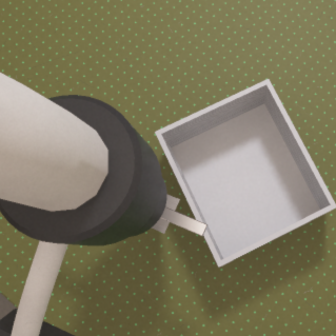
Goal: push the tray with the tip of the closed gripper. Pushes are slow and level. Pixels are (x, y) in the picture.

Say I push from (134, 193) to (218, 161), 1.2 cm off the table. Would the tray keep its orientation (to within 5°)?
No
